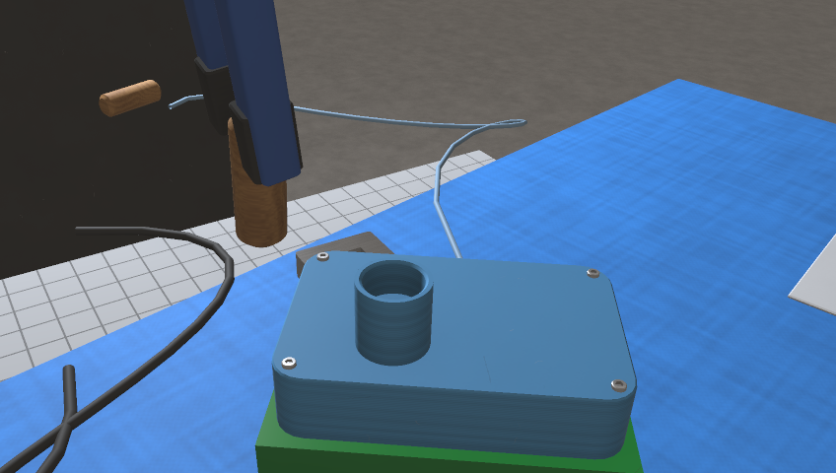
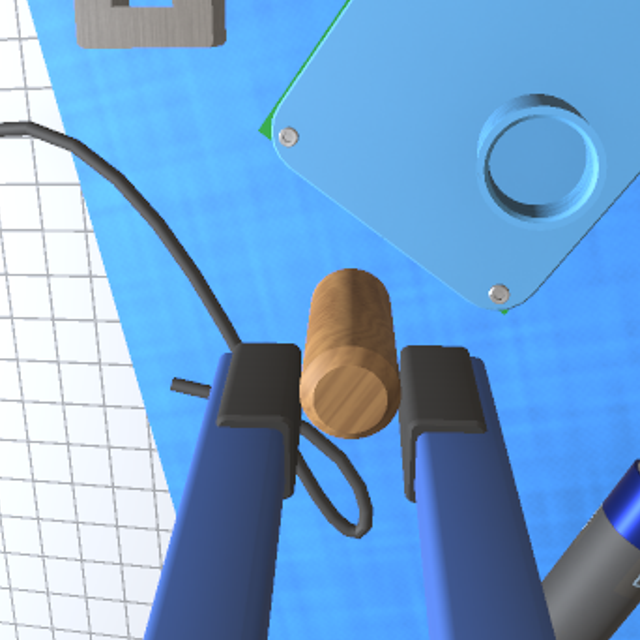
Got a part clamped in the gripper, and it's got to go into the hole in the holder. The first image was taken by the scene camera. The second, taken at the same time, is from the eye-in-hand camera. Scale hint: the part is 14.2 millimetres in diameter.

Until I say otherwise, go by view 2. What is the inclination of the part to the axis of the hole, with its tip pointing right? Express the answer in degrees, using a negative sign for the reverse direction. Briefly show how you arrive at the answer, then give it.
Tip at (350, 302)
30 mm back along its center line: (350, 373)
If it were straight, that would be at (320, 368)
The difference has a component of 29.8 px right
At about 6.76 px/mm, that's 29.8 / 6.76 = 4.4 mm
Its rear end leans asin(4.4 / 30) = 8° that way, so its tip points left
Answer: -8
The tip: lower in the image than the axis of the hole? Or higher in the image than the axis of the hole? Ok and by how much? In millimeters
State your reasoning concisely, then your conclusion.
Tip at (350, 302), hole at (540, 169)
Gap along the axis ≈ 3.8 mm
Pushed straight in, it lands at (353, 295)
Its miss has a component of 136.0 px down in the image
Scale that way ≈ 5.5 px/mm
Offset = 136.0 / 5.5 = 24.7 mm
Answer: Lower, 24.7 mm
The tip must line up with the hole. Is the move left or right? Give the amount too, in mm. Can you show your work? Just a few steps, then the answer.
Tip at (350, 302), hole at (540, 169)
Gap along the axis ≈ 3.8 mm
Pushed straight in, it lands at (353, 295)
Its miss has a component of 180.2 px left
Scale that way ≈ 5.75 px/mm
Offset = 180.2 / 5.75 = 31.3 mm
Answer: Right, 31.3 mm
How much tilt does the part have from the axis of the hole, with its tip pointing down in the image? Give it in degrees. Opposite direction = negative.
-1
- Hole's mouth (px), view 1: (393, 278)
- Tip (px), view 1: (262, 236)
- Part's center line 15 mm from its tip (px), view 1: (260, 192)
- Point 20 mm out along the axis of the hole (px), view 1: (394, 214)
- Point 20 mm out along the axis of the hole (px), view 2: (548, 193)
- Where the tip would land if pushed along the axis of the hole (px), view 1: (263, 247)
